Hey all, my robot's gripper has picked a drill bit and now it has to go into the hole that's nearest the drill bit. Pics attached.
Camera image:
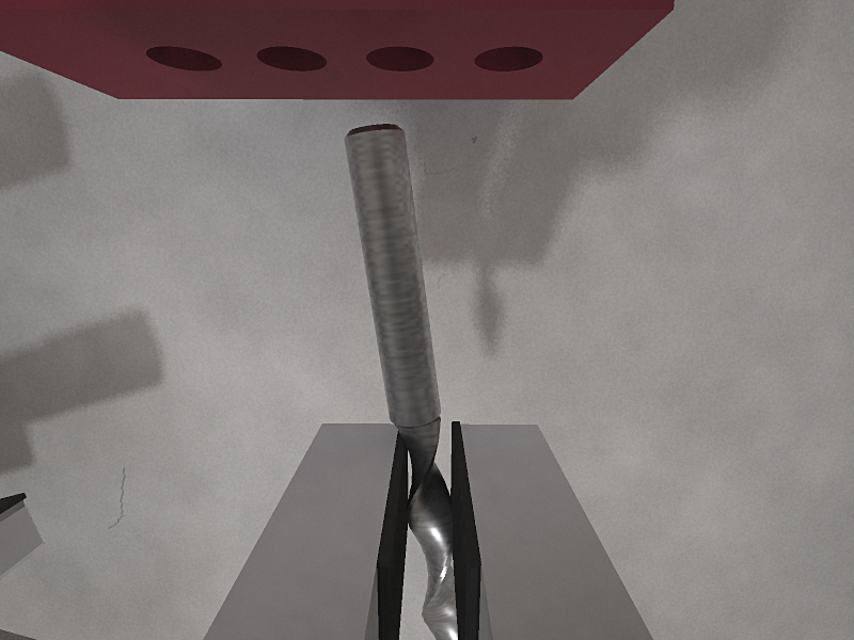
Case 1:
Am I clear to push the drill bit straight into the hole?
No. Tilt the drill bit's back end 8° left and 2° toward the camera, pivoting on its leading end. Move the drill bit 3 mm right. Then slide it straight in.
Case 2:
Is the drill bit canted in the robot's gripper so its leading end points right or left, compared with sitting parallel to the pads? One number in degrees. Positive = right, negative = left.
-7
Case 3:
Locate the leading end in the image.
(373, 129)
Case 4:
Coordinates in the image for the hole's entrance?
(400, 59)
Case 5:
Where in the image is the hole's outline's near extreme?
(401, 46)
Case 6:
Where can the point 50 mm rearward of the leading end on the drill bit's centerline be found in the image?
(425, 482)
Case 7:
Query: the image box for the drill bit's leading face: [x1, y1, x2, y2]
[349, 123, 397, 134]
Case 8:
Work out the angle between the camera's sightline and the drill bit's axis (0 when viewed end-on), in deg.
81°
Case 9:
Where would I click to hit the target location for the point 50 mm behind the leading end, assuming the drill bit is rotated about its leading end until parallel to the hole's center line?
(380, 494)
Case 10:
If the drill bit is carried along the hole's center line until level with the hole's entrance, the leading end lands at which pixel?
(372, 60)
